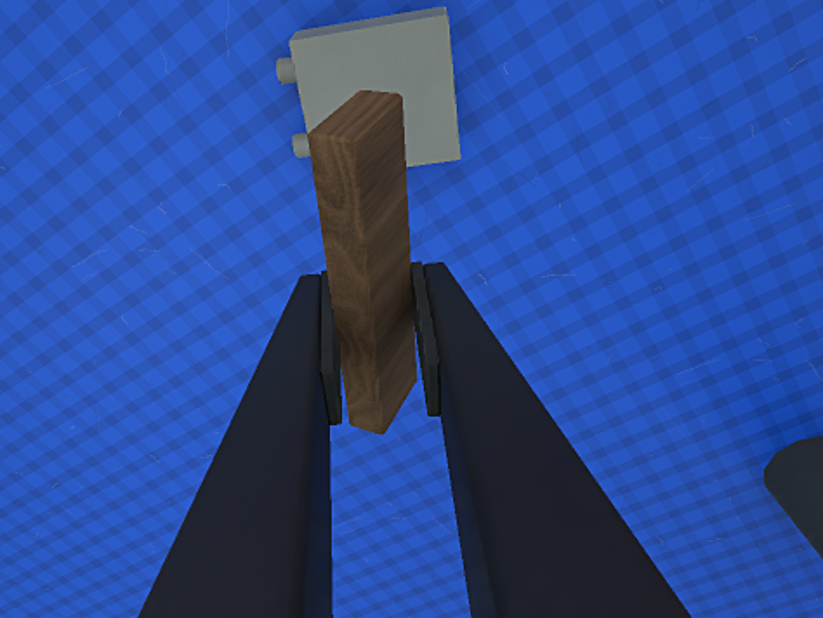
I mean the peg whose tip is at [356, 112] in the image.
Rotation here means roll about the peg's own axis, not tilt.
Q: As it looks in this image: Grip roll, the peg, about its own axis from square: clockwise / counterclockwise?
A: clockwise
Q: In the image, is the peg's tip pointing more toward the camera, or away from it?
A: toward
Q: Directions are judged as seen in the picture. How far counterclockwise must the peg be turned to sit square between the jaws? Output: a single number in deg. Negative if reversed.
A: 29
